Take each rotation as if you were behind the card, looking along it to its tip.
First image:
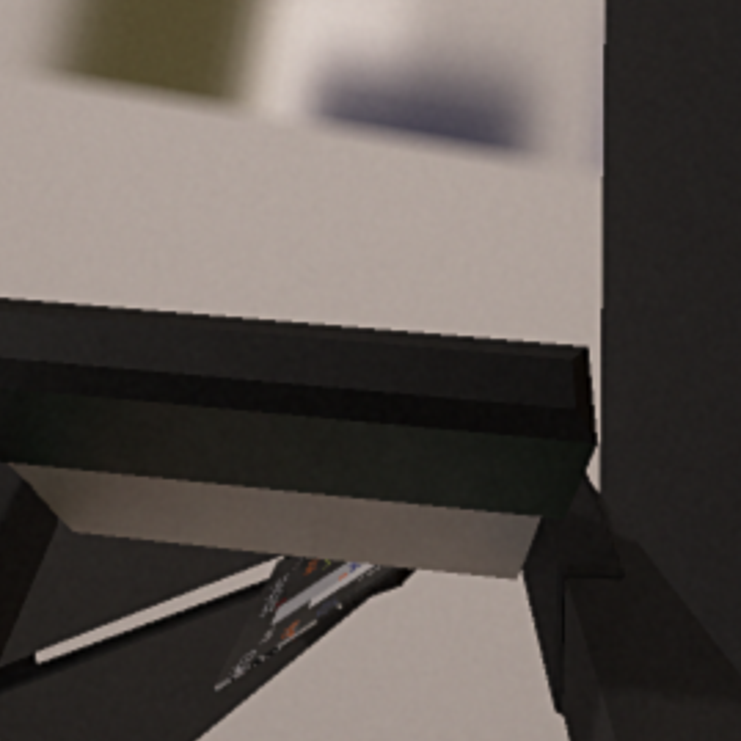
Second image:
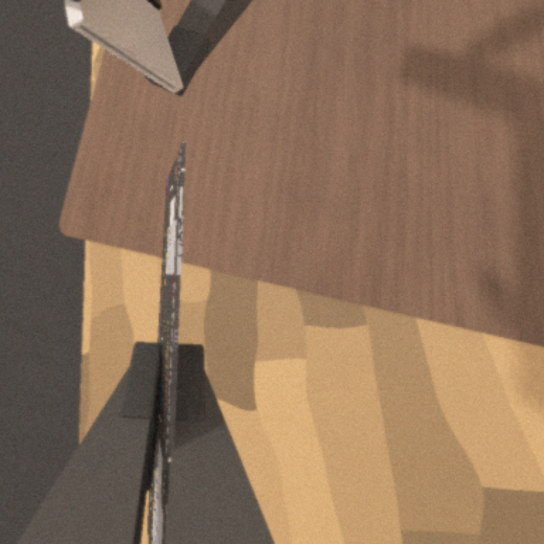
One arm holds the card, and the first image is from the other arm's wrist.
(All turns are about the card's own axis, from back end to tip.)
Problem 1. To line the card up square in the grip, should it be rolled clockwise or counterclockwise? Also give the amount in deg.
counterclockwise, 7°
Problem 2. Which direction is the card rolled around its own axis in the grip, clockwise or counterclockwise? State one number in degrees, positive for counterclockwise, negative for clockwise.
-7
